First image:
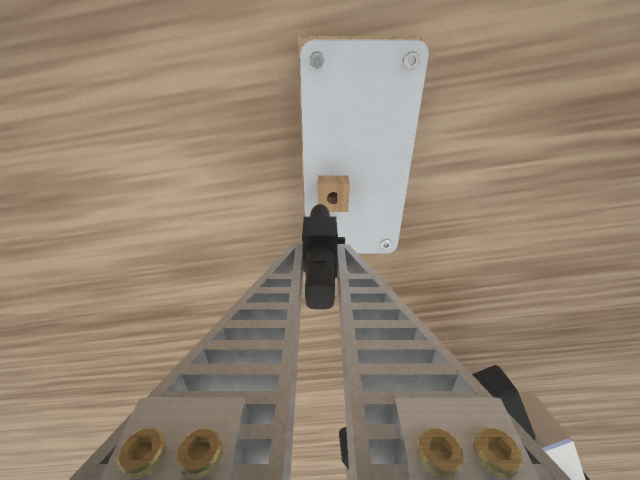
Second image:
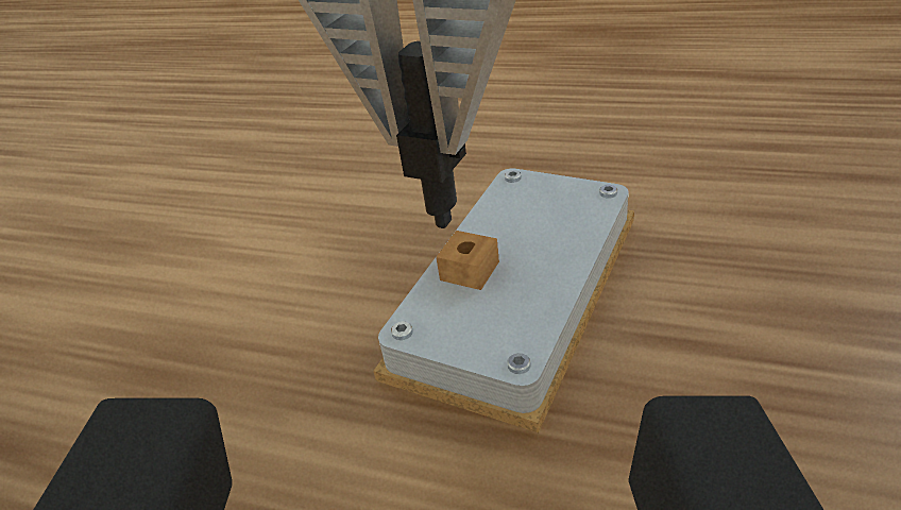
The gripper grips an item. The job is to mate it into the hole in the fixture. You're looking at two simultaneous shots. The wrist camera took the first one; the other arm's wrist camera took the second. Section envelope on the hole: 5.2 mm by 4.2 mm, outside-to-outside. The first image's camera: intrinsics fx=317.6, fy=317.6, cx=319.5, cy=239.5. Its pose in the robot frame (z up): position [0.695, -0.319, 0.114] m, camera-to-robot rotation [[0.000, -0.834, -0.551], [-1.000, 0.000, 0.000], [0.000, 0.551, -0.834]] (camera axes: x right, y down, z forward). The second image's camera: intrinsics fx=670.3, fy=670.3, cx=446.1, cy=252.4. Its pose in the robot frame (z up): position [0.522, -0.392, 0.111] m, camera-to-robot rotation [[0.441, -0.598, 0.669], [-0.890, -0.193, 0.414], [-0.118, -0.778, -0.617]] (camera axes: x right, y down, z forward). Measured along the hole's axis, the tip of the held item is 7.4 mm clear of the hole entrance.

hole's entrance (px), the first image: (333, 198)
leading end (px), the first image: (320, 209)
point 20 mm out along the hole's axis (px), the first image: (335, 225)
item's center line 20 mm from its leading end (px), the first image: (320, 239)
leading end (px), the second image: (444, 223)
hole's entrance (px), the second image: (466, 247)
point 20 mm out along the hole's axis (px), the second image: (458, 182)
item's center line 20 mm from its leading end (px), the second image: (434, 154)
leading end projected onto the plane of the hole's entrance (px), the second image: (447, 245)
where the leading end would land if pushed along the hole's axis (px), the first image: (320, 200)

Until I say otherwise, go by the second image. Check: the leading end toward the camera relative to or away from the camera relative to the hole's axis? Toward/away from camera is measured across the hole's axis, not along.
away

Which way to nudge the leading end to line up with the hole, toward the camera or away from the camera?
toward
